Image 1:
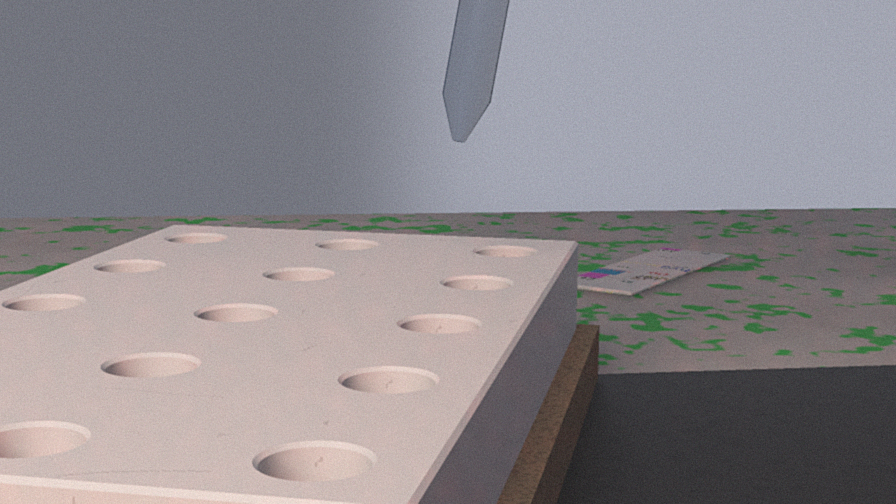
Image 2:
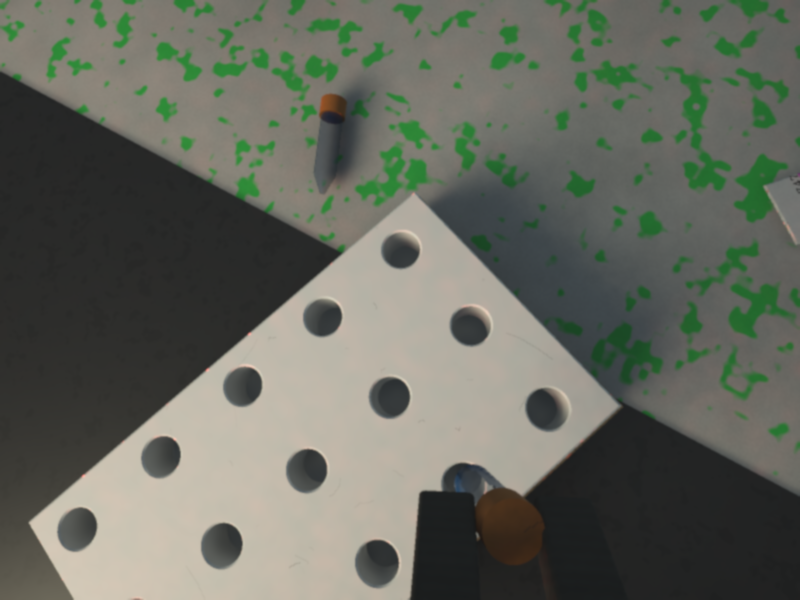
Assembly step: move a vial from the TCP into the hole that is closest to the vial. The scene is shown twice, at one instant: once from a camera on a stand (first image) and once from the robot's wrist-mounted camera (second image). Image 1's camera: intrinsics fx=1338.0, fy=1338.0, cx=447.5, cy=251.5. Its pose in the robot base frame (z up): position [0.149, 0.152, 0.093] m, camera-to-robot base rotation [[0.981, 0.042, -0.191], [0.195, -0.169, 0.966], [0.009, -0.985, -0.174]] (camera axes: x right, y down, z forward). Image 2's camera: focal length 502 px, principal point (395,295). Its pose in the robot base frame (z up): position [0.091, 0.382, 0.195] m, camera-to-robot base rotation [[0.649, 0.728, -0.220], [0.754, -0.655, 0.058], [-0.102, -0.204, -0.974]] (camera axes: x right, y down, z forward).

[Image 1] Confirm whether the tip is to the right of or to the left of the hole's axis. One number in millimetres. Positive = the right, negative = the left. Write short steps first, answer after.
Tip at (458,141), hole at (476,282)
Gap along the axis ≈ 23.3 mm
Pushed straight in, it lands at (457,277)
Its miss has a component of 19.9 px to the left
Scale that way ≈ 5.87 px/mm
Offset = 19.9 / 5.87 = 3.4 mm
Answer: -3.4
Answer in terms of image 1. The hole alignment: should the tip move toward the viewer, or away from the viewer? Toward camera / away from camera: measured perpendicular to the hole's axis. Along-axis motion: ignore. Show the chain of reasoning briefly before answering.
Tip at (458,141), hole at (476,282)
Gap along the axis ≈ 23.3 mm
Pushed straight in, it lands at (457,277)
Its miss has a component of 5.0 px away from the viewer
Scale that way ≈ 1.14 px/mm
Offset = 5.0 / 1.14 = 4.4 mm
Answer: toward
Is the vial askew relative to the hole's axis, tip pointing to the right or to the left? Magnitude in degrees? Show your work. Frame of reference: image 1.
Tip at (458,141)
20 mm back along its center line: (480,23)
If it were straight, that would be at (459,21)
The difference has a component of 20.4 px to the right
At about 6.01 px/mm, that's 20.4 / 6.01 = 3.4 mm
Its tail end leans asin(3.4 / 20) = 10° that way, so its tip points to the left
Answer: left, 10°
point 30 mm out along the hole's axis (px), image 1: (479,103)
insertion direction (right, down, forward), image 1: [-0.01, 0.98, 0.17]
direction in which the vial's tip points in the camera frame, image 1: [-0.18, 0.97, 0.14]
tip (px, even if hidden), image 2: (466,476)
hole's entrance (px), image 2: (464,484)
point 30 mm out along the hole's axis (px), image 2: (468,507)
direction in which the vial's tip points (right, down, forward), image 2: [-0.05, 0.13, 0.99]
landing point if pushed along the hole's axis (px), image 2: (463,463)
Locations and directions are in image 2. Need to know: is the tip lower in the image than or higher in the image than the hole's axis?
higher
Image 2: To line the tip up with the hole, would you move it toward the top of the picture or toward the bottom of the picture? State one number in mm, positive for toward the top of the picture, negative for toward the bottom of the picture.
-5.5
